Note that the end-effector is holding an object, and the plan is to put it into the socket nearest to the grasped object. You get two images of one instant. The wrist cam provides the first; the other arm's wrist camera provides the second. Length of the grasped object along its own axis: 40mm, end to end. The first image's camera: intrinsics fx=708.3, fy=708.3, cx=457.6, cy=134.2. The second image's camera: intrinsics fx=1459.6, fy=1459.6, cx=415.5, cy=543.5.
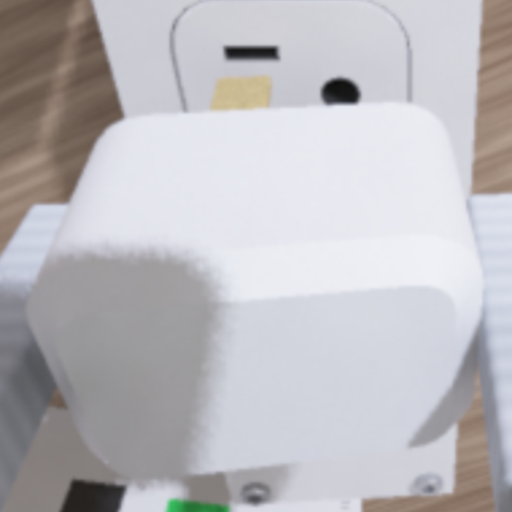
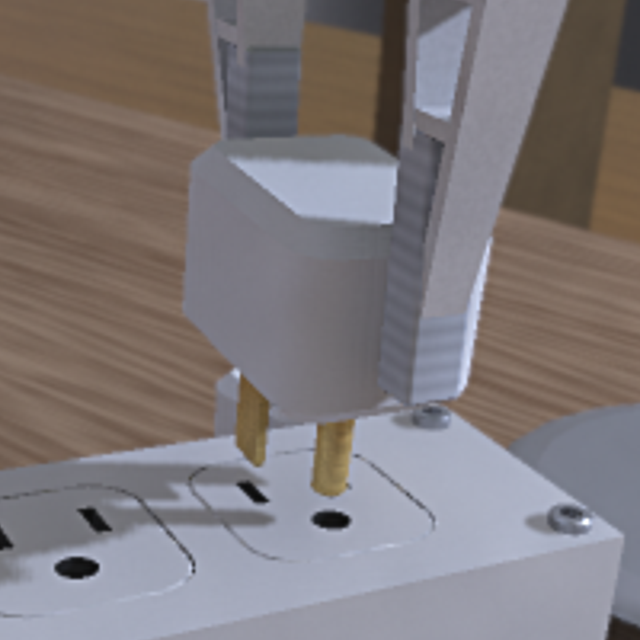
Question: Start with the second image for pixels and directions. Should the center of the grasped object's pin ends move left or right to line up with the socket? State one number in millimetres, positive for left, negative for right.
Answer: -1
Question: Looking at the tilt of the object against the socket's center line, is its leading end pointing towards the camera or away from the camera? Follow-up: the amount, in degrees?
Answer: away, 3.9°
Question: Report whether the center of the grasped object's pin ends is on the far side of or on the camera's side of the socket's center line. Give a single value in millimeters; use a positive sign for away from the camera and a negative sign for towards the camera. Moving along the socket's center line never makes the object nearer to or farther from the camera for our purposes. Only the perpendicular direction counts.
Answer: 0
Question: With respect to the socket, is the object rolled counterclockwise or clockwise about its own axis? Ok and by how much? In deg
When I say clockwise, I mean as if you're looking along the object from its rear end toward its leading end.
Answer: 0.0°
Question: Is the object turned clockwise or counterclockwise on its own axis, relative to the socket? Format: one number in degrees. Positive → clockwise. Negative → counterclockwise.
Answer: 0.0
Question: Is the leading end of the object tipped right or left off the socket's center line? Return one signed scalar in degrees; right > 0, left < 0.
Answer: -2.1
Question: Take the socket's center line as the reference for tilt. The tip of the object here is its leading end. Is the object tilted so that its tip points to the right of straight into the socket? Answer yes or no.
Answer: no
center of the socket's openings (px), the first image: x=296, y=94
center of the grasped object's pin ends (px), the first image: x=292, y=120
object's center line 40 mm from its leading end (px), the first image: x=275, y=385
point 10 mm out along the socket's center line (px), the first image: x=287, y=137
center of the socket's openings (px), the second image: x=310, y=501
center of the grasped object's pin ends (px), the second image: x=308, y=468
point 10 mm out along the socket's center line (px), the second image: x=315, y=434
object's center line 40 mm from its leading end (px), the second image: x=339, y=181
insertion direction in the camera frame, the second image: [-0.10, 0.88, 0.47]
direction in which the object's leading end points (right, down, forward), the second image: [-0.14, 0.84, 0.53]
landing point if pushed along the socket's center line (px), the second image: x=305, y=501
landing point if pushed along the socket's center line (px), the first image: x=297, y=99
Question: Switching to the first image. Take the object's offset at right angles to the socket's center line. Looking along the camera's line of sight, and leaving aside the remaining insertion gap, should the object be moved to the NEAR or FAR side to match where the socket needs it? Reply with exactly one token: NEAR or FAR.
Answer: NEAR
